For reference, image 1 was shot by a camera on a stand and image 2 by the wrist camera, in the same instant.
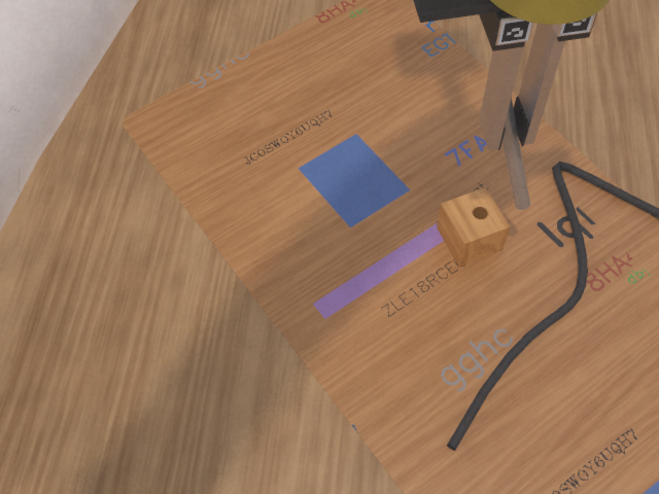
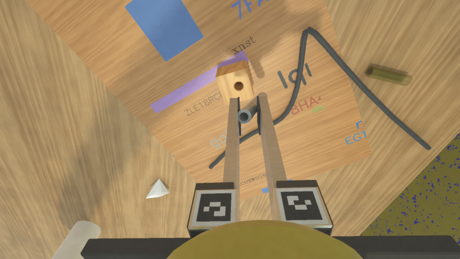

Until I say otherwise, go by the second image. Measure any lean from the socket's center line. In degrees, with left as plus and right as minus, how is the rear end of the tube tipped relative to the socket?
+11.8°
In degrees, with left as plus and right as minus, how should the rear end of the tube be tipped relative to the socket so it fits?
-11.8°
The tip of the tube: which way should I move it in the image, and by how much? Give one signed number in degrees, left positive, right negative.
11.8°
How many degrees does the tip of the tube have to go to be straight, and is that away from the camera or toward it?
17.9°, toward the camera
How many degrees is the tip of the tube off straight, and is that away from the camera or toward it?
17.9°, away from the camera
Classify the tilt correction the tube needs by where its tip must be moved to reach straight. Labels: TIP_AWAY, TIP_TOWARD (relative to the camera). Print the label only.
TIP_TOWARD
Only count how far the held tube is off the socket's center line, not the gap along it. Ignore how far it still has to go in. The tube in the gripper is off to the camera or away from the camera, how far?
Away from the camera, 8.9 mm.
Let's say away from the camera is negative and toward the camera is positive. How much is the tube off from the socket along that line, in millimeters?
-8.9 mm
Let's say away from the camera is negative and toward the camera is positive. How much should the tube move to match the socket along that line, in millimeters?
+8.9 mm
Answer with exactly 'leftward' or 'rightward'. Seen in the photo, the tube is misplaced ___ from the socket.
rightward
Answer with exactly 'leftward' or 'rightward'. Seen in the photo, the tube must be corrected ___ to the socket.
leftward
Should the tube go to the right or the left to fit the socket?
It should go to the left.
